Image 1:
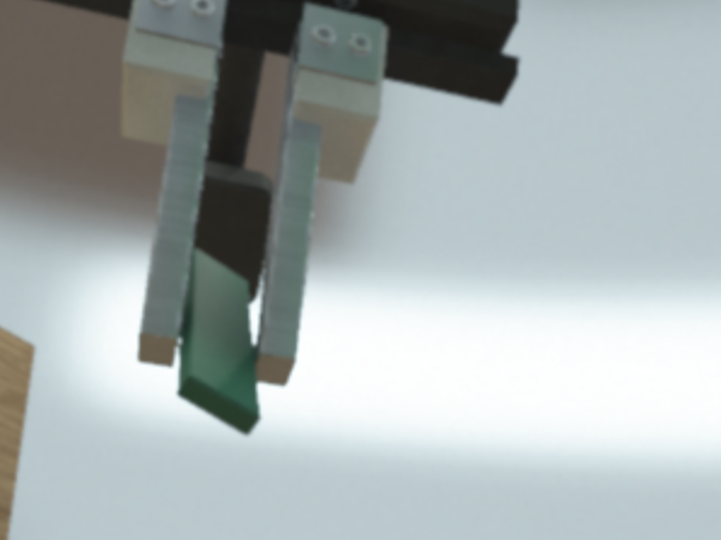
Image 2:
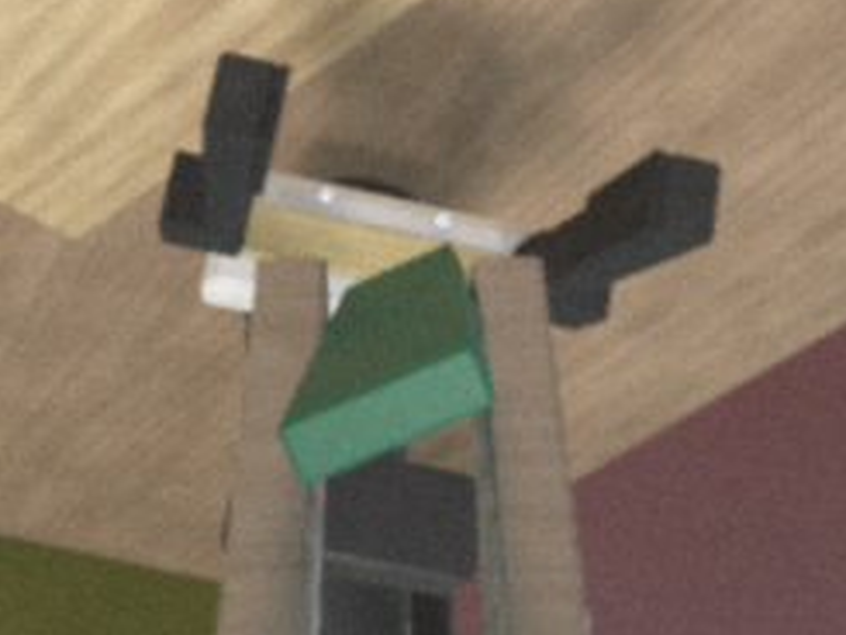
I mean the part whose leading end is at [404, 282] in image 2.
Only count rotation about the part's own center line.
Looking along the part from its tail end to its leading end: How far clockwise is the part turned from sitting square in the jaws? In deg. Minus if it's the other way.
-24
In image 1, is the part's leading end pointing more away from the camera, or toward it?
Toward
